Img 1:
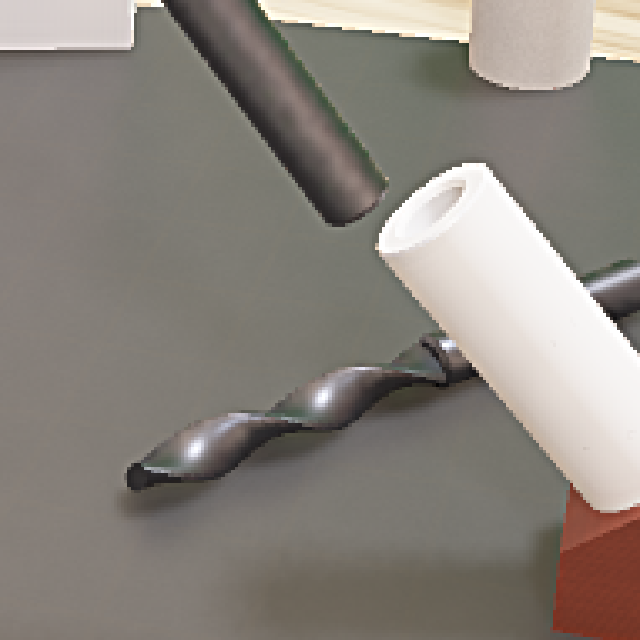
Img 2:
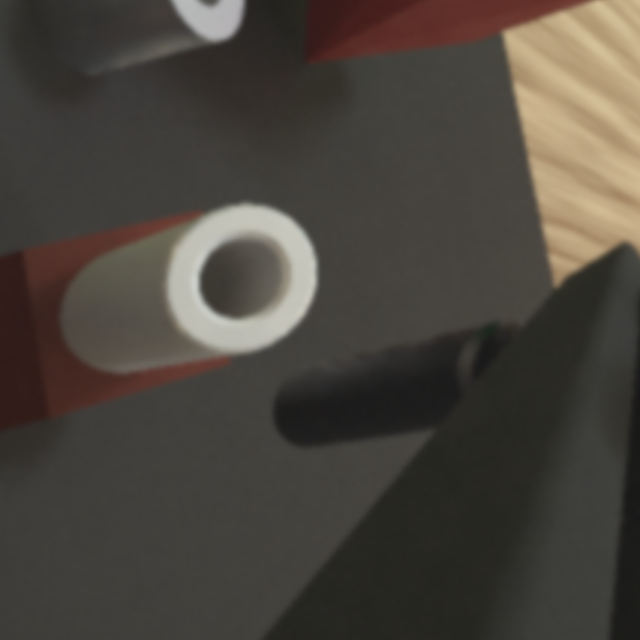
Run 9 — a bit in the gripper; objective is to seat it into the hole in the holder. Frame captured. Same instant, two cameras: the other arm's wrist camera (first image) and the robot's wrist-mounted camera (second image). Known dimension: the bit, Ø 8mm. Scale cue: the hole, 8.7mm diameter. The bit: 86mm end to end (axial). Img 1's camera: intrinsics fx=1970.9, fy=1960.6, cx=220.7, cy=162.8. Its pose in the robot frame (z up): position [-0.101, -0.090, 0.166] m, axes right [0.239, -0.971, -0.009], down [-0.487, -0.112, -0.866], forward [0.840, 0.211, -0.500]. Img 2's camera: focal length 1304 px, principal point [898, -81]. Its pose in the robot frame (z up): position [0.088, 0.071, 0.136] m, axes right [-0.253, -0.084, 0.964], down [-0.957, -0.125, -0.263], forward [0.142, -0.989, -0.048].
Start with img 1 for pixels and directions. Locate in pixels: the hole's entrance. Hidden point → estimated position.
[430, 207]
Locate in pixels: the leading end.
[361, 207]
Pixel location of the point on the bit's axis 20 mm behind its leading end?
[251, 58]
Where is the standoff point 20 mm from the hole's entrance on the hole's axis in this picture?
[321, 75]
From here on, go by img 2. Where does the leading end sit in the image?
[309, 406]
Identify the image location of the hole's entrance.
[243, 277]
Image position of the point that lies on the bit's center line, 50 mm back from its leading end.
[584, 354]
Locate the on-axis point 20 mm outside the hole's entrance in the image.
[315, 257]
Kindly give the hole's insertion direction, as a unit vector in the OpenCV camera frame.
[-0.69, 0.28, 0.67]
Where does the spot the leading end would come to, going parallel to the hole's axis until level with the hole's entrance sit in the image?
[275, 409]
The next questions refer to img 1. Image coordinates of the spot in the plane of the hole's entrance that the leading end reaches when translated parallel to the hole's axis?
[415, 272]
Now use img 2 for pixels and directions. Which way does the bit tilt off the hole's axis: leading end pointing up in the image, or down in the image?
down
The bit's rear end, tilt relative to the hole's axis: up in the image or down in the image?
up
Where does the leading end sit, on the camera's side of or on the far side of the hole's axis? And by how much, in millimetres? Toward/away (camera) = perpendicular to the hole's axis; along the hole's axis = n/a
far side, 2.5 mm
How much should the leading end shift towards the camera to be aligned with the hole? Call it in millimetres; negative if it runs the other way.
2.5
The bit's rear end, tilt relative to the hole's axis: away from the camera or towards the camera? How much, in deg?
away, 2°
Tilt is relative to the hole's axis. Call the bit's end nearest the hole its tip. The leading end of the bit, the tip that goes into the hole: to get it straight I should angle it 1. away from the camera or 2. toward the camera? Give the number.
1
